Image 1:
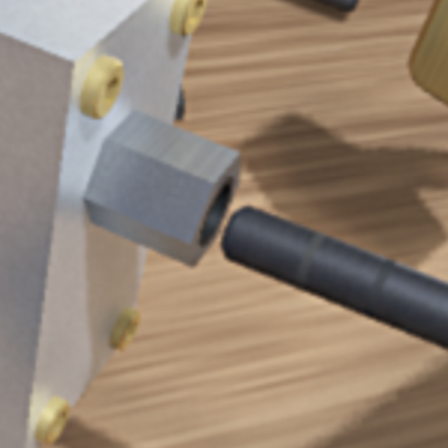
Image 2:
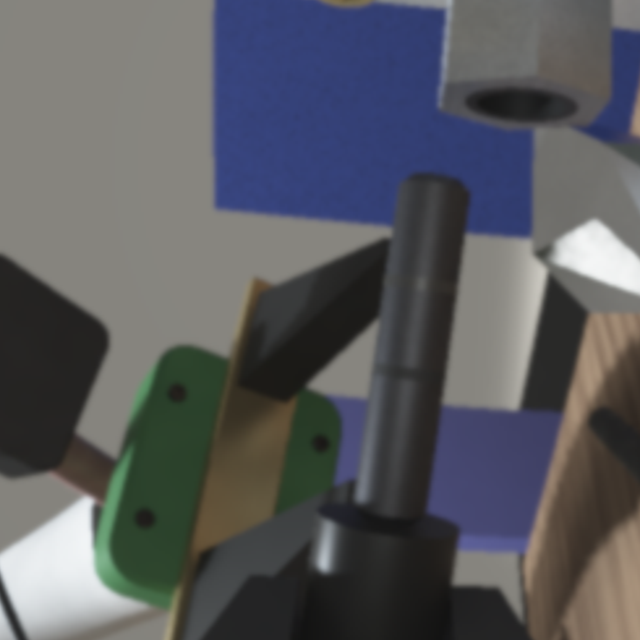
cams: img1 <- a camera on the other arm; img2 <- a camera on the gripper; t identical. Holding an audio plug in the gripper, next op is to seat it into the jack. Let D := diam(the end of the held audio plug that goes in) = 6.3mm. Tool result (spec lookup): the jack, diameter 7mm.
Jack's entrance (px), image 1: x=216, y=211
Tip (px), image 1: x=229, y=229
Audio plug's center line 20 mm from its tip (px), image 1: x=409, y=300
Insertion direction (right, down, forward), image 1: [-0.87, -0.40, 0.28]
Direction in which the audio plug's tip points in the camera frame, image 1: [-0.86, -0.38, 0.33]
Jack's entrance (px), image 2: x=521, y=105
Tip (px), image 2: x=436, y=178
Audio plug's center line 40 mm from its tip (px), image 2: x=373, y=626
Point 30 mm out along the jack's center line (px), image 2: x=493, y=494
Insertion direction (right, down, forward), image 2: [0.08, -0.97, 0.23]
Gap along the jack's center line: 4.4 mm
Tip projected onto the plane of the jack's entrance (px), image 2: x=440, y=129
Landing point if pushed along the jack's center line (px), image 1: x=192, y=213

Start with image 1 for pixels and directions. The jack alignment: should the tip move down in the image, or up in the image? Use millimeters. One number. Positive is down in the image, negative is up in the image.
-1.3

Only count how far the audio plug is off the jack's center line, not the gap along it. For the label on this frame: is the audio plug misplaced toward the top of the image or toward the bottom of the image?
Bottom

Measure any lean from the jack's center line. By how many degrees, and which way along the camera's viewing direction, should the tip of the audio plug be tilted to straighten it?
3° toward the camera

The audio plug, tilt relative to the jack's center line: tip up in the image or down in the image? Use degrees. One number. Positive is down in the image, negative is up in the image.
1

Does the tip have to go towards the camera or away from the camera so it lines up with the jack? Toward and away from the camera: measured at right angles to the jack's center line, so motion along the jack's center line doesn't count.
Away

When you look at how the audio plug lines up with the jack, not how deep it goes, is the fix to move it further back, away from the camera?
Yes

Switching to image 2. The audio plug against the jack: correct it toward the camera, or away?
toward the camera

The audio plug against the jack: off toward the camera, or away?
away
